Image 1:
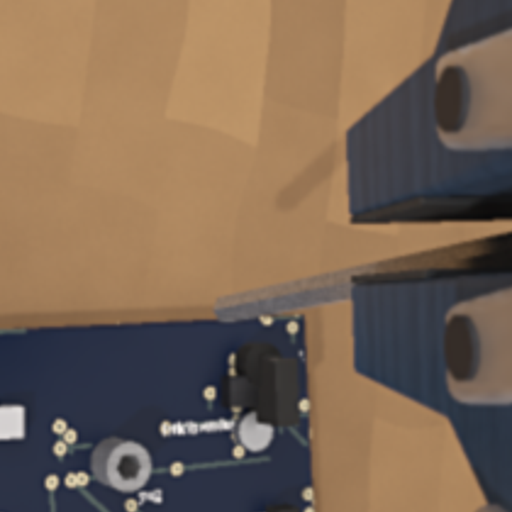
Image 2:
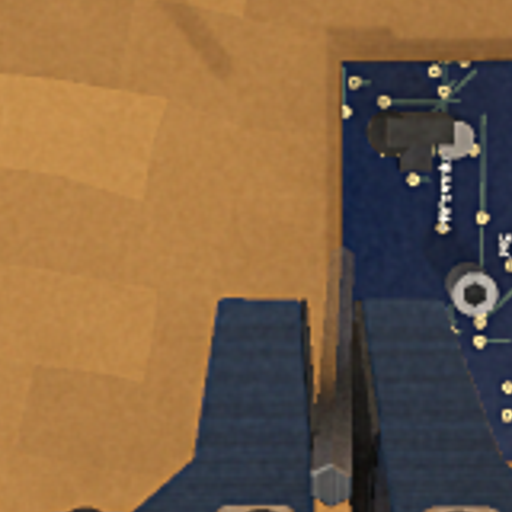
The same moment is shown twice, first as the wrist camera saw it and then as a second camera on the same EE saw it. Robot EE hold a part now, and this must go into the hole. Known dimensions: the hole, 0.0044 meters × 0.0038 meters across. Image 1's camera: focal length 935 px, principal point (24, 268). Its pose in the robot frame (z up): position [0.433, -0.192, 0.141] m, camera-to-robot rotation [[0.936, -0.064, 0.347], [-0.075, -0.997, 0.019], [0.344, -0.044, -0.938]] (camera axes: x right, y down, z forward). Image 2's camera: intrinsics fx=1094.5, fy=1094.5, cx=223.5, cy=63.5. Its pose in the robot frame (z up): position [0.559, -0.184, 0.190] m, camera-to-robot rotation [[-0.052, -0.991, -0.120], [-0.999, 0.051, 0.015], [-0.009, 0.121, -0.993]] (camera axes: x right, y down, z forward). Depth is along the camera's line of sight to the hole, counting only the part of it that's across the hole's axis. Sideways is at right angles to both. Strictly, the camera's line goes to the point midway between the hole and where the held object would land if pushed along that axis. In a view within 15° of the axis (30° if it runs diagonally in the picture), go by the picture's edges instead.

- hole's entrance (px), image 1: (129, 467)
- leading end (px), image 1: (223, 309)
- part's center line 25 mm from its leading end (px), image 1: (338, 286)
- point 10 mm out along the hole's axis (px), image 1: (160, 477)
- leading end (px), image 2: (341, 258)
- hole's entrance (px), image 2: (475, 294)
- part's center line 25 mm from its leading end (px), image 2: (339, 308)
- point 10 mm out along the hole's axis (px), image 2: (488, 315)
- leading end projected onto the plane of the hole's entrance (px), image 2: (334, 236)
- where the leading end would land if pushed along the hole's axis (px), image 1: (181, 309)
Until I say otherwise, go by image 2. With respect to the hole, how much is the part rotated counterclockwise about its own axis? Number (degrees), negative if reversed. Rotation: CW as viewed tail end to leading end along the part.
-1
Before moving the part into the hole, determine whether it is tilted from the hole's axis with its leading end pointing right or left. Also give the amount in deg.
5° right
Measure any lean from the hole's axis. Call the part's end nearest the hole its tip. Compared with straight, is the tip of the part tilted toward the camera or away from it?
The tip is tilted 4° away from the camera.
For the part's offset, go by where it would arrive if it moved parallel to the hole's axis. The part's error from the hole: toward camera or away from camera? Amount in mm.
Toward camera, 20.0 mm.
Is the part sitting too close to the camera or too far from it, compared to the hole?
Too close
